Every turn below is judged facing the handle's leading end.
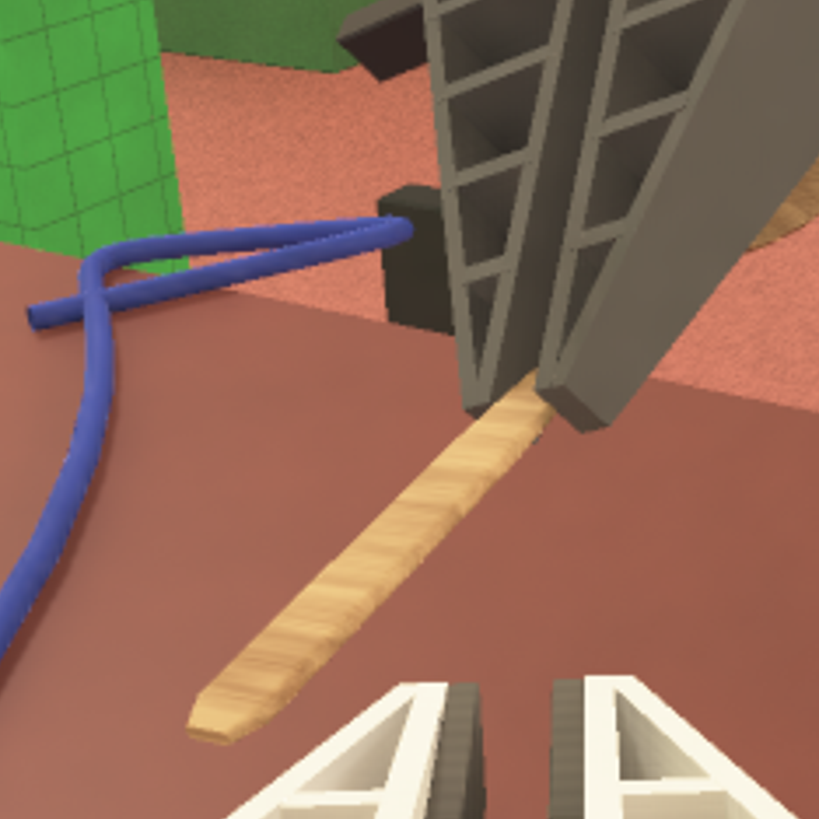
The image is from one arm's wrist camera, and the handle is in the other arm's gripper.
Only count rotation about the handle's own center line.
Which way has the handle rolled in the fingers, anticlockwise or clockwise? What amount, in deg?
18 deg clockwise
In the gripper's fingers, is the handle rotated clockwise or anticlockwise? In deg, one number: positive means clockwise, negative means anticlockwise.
+18
